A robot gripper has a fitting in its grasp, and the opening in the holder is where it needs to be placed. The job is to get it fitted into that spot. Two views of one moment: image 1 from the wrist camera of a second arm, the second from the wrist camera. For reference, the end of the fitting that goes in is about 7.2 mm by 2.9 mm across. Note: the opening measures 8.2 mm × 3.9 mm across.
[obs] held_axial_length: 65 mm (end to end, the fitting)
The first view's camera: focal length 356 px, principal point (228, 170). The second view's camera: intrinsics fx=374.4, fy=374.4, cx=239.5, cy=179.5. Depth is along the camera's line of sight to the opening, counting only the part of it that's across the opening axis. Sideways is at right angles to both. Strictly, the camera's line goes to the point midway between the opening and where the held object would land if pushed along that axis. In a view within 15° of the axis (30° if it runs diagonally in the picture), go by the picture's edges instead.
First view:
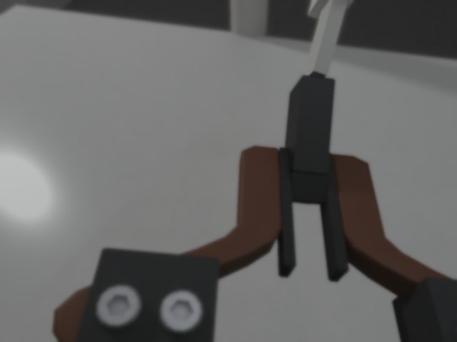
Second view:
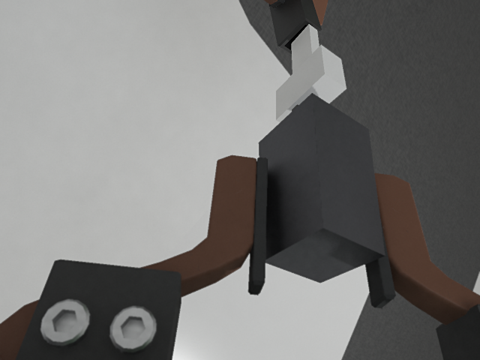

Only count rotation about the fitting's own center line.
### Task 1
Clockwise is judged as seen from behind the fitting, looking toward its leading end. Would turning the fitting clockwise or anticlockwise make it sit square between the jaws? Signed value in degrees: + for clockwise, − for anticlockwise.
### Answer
-27
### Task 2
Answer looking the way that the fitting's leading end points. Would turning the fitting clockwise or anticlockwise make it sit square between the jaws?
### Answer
anticlockwise
